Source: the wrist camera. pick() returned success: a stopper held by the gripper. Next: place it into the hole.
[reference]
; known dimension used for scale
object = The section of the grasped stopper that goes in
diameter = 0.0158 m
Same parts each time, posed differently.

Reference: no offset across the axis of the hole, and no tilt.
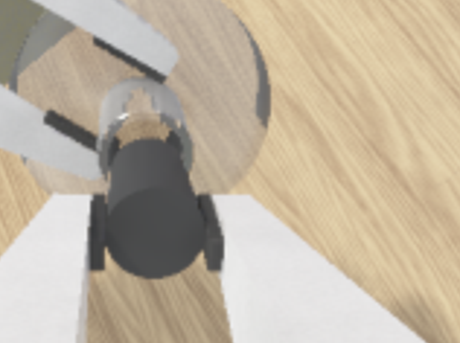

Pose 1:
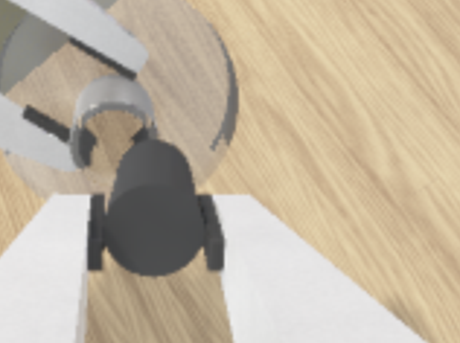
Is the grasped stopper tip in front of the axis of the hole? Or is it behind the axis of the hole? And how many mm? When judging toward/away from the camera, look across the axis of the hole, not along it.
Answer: behind, 0.7 mm
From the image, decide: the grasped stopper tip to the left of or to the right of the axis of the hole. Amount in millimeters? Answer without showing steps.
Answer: right, 7.9 mm
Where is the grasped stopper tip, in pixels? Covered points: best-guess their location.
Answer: (154, 174)

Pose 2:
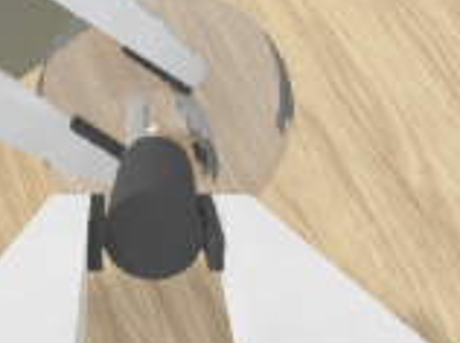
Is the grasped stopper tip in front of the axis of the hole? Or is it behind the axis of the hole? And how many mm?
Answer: in front, 4.4 mm
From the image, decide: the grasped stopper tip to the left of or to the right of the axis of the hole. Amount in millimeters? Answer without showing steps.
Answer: left, 3.5 mm
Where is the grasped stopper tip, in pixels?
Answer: (154, 170)

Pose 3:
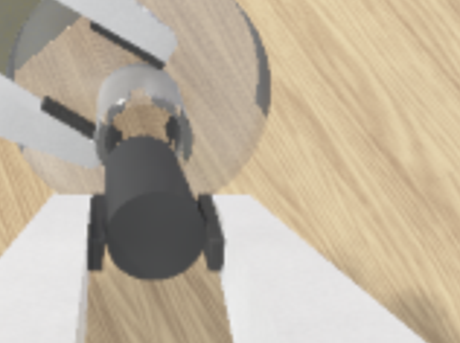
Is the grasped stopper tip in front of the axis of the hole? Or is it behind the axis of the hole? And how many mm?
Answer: behind, 3.1 mm
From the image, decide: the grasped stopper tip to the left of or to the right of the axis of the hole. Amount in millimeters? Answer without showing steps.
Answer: left, 1.0 mm
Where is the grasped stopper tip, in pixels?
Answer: (142, 169)
